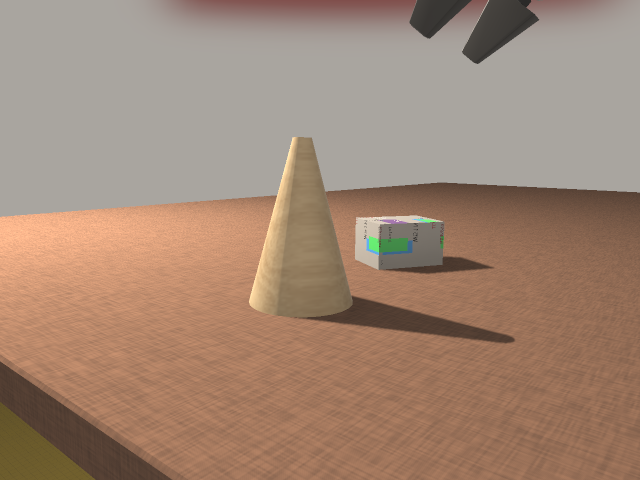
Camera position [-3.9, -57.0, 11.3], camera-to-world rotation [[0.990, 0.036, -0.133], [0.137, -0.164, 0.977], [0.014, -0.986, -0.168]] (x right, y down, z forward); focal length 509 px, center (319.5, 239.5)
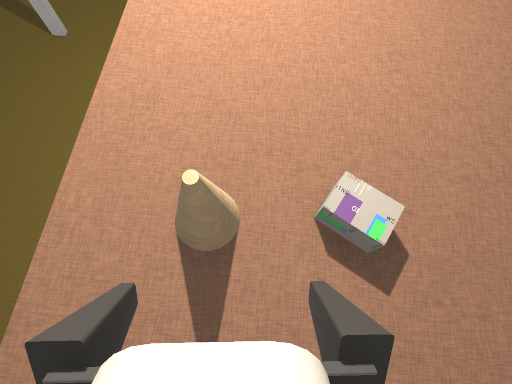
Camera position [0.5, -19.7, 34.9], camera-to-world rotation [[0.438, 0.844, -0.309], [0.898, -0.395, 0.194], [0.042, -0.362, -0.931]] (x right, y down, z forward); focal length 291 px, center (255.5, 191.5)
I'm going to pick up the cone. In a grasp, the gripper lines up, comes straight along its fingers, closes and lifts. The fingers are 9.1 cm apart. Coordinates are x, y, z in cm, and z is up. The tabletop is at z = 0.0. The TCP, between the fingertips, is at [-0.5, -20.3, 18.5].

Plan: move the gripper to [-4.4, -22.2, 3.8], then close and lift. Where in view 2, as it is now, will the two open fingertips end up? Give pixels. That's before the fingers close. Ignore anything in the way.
[155, 270] and [244, 269]

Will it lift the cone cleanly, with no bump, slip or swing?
No

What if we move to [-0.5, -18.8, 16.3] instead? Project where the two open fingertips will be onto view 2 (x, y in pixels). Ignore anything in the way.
[173, 283] and [322, 281]

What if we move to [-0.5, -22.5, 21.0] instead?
[68, 315] and [278, 311]

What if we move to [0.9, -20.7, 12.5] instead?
[166, 318] and [295, 316]

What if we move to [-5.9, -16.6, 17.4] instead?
[173, 187] and [314, 187]
